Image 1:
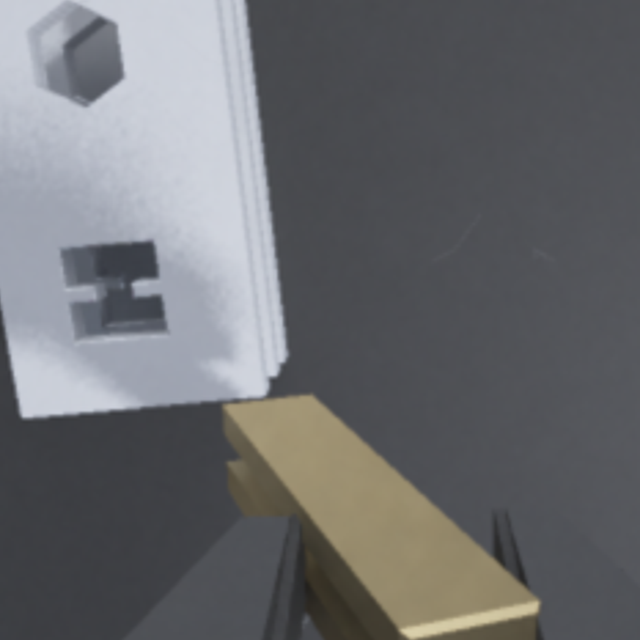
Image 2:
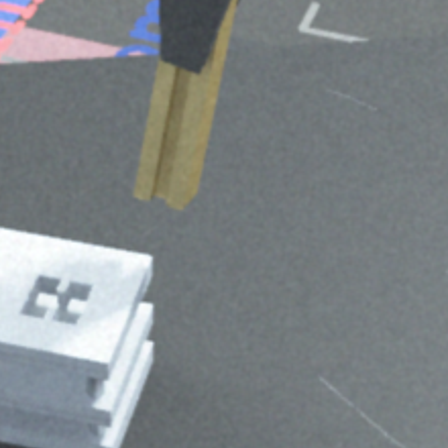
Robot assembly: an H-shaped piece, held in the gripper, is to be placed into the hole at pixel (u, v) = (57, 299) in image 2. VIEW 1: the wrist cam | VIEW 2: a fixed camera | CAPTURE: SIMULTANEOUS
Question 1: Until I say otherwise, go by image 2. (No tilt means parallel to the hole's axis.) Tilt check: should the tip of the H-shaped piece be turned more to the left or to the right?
right
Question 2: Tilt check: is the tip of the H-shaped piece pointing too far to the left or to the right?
left
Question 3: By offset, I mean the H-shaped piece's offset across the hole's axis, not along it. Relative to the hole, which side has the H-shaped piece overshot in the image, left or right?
Right
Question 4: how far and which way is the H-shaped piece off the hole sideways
29.5 mm right
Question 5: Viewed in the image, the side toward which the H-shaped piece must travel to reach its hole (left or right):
Left
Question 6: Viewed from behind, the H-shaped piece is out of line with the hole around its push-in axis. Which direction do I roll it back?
Counterclockwise
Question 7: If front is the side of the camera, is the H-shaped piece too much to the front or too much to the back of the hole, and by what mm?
Too much to the back, 16.8 mm.
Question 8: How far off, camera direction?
16.8 mm too far from the camera.
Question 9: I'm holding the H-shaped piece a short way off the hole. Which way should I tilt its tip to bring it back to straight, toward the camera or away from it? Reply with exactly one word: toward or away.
away
